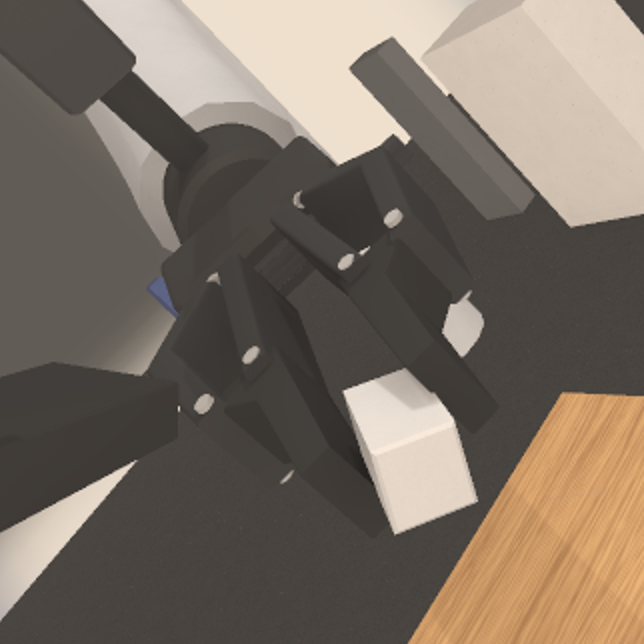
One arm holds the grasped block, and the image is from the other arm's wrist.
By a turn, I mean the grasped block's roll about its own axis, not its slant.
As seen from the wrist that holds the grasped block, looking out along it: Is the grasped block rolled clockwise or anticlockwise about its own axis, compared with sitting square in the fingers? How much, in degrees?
anticlockwise, 27°
